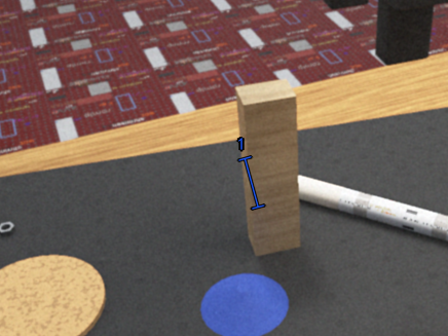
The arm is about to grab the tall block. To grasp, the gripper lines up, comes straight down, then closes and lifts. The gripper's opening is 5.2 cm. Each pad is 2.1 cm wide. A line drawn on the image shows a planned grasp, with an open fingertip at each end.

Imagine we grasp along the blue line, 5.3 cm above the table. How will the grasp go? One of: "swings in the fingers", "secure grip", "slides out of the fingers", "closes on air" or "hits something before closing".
secure grip
